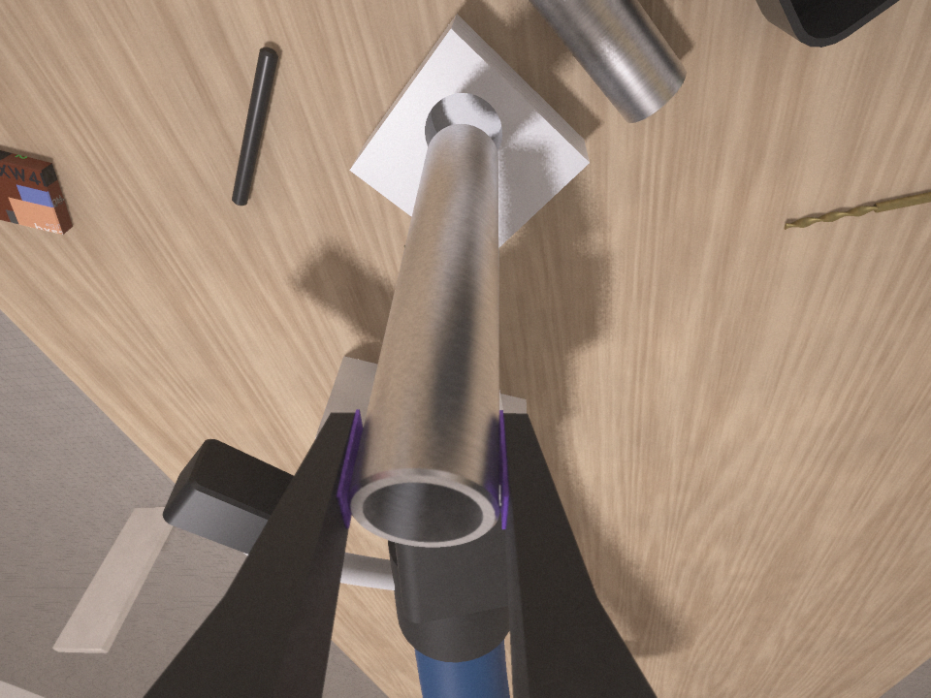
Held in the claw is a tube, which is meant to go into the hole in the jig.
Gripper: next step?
It's lined up and straight, so guide it straight in.

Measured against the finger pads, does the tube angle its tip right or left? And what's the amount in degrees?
2° right
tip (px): [462, 160]
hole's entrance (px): [463, 134]
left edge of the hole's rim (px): [425, 125]
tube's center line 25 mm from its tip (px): [458, 194]
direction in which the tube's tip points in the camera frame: [0.04, -0.70, 0.72]
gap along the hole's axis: 23 mm
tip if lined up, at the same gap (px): [458, 158]
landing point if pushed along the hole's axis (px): [466, 136]
